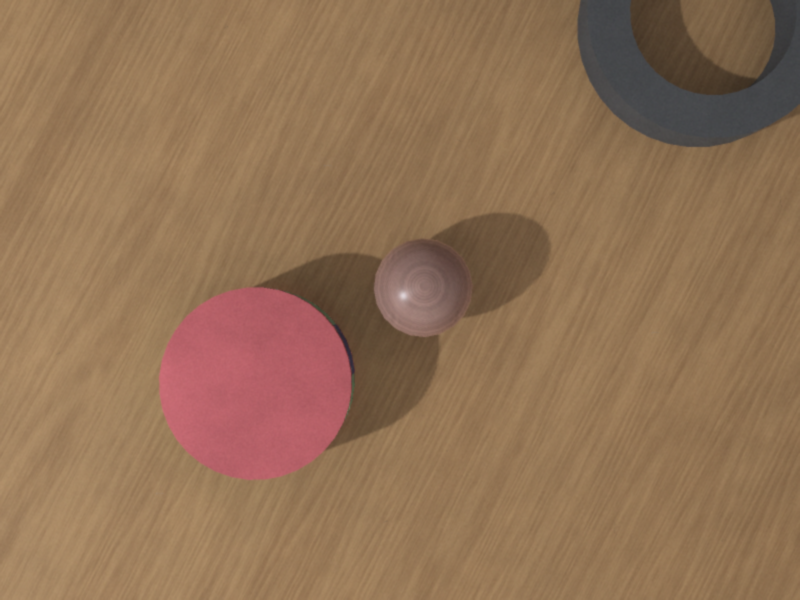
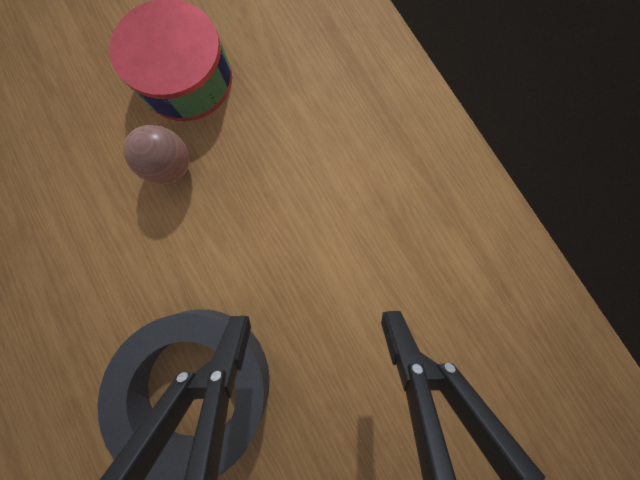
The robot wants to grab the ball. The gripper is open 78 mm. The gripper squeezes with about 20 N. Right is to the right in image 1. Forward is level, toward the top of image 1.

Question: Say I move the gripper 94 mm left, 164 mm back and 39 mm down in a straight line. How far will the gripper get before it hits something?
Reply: About 134 mm
